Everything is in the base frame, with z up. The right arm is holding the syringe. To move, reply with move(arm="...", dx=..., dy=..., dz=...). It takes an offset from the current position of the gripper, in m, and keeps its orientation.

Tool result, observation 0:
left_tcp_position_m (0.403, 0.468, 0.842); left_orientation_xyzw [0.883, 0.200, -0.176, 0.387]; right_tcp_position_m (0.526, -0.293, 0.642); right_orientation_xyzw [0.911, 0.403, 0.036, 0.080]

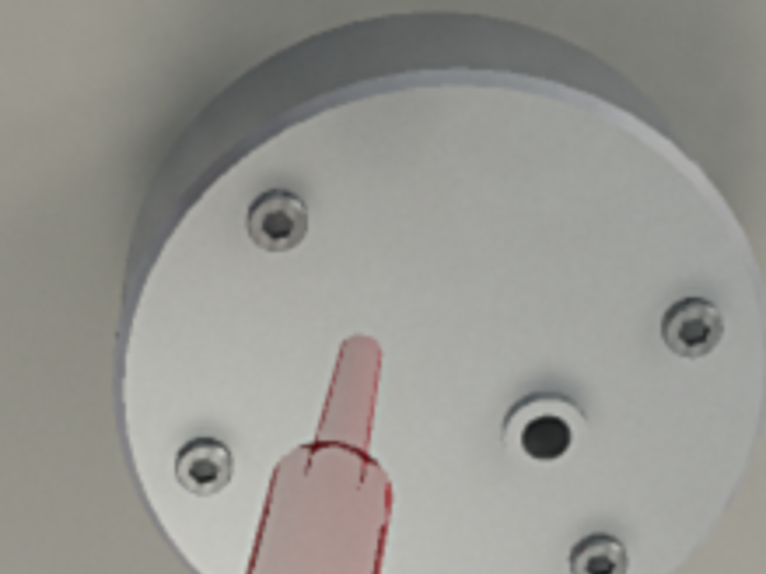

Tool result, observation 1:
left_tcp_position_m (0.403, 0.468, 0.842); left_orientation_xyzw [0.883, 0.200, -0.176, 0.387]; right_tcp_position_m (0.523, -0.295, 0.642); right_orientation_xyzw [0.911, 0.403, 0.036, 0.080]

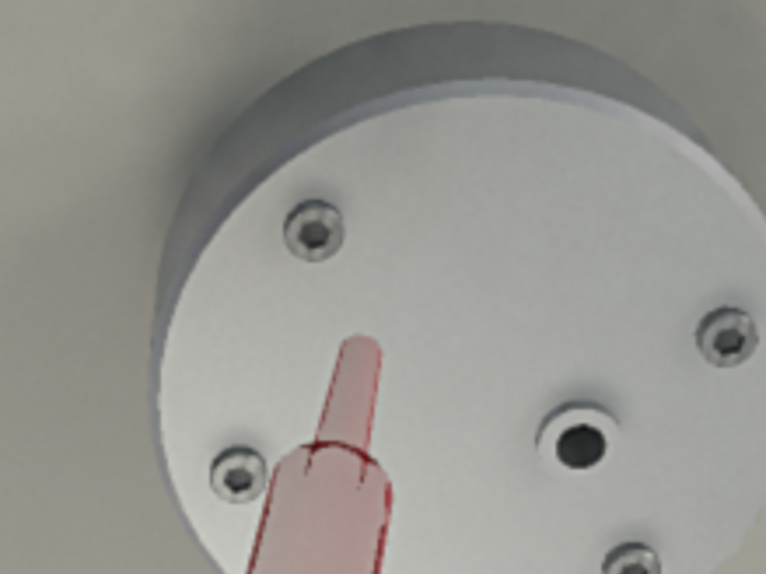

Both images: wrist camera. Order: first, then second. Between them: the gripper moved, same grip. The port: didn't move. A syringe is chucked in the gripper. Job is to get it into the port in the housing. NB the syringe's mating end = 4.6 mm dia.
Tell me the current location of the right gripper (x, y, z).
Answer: (0.523, -0.295, 0.642)
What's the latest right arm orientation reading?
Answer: [0.911, 0.403, 0.036, 0.080]
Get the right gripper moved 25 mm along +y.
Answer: move(arm="right", dx=0.000, dy=0.025, dz=0.000)
